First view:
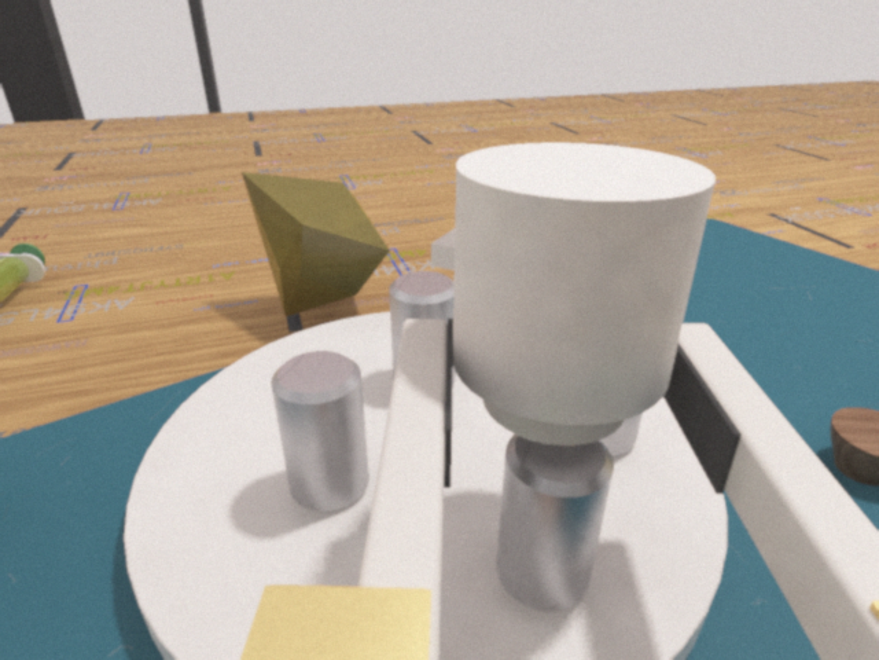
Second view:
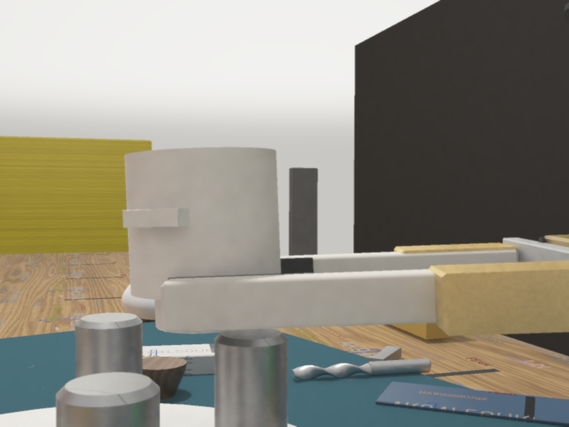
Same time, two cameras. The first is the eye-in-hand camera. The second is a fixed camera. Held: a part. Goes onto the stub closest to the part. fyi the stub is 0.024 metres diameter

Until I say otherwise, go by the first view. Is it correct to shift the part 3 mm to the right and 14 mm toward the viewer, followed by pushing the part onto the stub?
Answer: No. Swing the part's upper end 2.4° toward the viewer, pivoting on its leading end. Then make that move, and slide it straight on.
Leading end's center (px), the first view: x=552, y=400
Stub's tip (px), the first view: x=559, y=450
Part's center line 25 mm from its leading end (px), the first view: x=563, y=307
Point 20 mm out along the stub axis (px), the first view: x=570, y=376
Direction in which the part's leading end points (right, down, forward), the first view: [-0.01, 0.88, 0.47]
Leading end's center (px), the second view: x=208, y=323
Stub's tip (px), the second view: x=251, y=332
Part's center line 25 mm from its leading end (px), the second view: x=205, y=247
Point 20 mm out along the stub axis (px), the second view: x=251, y=271
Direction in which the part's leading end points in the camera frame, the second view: [0.04, 1.00, 0.02]
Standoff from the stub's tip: 3 mm
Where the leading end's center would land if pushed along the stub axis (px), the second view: x=208, y=332
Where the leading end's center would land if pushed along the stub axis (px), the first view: x=551, y=410
